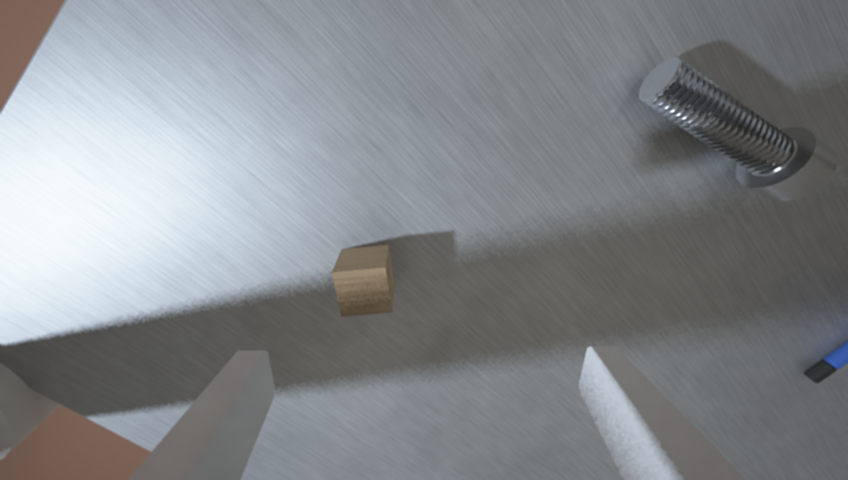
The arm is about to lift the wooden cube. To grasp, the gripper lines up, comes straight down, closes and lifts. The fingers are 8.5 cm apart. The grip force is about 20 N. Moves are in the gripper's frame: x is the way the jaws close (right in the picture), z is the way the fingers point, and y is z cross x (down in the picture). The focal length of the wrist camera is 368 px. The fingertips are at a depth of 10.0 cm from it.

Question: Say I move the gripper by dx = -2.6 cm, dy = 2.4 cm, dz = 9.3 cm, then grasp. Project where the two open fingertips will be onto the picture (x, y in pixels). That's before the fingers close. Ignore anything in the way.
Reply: (291, 277) and (452, 276)

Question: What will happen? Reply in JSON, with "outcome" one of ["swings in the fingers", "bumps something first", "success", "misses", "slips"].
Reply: {"outcome": "success"}
